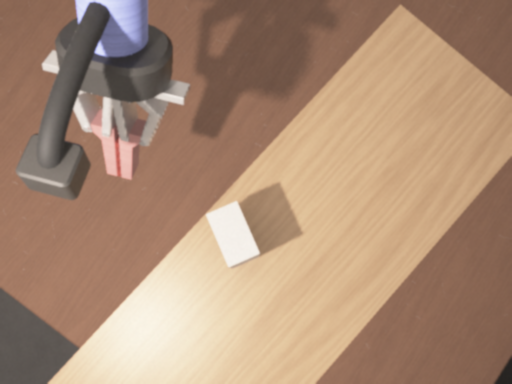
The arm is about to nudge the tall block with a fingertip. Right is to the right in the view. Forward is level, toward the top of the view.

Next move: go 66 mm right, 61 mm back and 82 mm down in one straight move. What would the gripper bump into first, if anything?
The tall block
